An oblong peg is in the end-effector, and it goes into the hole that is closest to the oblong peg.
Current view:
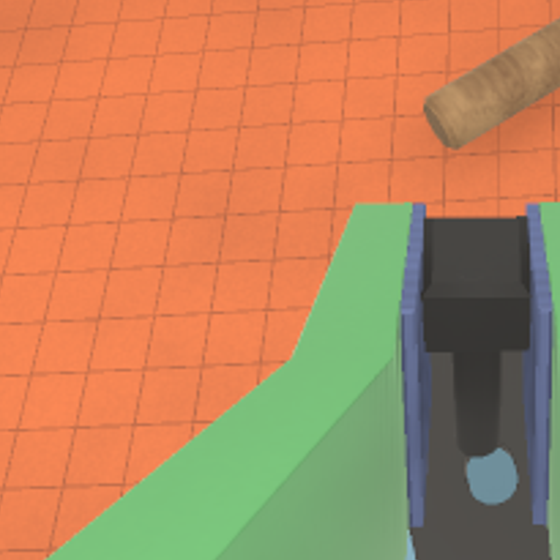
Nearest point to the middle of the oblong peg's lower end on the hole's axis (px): [479, 440]
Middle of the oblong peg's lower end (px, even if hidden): [477, 432]
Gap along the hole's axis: 10.8 mm
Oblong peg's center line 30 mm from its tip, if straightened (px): [435, 312]
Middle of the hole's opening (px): [490, 471]
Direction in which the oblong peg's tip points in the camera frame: [-0.02, 0.66, 0.75]
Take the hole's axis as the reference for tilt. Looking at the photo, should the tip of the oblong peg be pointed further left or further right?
It should be pointed further right.
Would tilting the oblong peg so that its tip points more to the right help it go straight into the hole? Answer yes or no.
yes
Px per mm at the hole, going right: 8.1
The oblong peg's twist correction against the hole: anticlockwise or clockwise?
The twist correction is anticlockwise.
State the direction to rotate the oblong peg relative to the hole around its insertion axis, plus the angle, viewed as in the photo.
counterclockwise, 13°
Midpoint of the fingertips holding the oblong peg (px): [476, 301]
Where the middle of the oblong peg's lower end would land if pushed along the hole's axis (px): [488, 464]
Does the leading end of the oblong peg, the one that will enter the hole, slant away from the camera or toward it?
toward
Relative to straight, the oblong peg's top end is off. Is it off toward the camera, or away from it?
away
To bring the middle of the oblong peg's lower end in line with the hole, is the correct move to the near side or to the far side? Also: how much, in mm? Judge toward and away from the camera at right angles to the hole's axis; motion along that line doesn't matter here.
Near side, 1.0 mm
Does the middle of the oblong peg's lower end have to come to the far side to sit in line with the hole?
No
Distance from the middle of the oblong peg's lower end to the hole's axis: 1.0 mm
